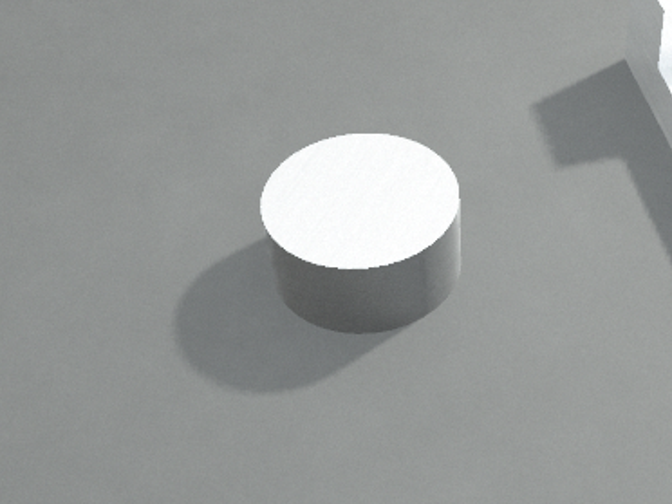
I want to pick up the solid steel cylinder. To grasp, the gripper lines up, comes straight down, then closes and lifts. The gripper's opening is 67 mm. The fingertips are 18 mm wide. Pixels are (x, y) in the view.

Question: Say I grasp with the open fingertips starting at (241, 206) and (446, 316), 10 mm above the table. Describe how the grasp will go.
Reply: It's held firmly, and lifts cleanly.
